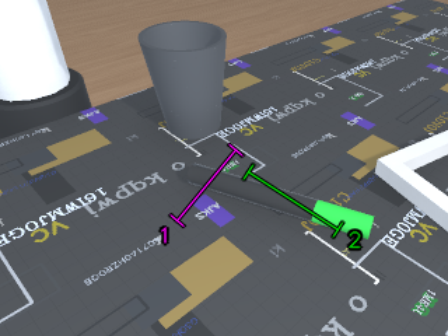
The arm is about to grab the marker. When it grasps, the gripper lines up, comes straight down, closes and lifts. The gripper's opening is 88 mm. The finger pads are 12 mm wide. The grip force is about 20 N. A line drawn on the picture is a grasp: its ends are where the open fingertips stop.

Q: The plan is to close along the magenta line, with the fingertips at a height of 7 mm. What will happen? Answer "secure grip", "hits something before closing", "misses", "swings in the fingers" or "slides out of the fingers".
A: secure grip
